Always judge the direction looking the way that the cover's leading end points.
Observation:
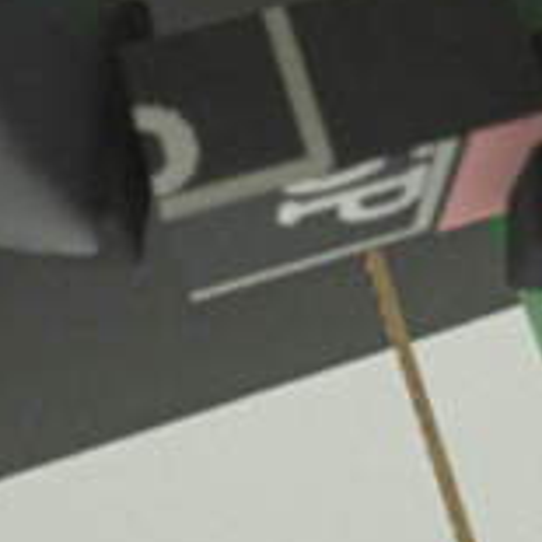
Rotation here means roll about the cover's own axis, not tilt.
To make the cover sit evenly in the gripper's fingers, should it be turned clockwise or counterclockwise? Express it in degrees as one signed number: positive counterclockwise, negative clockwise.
-21
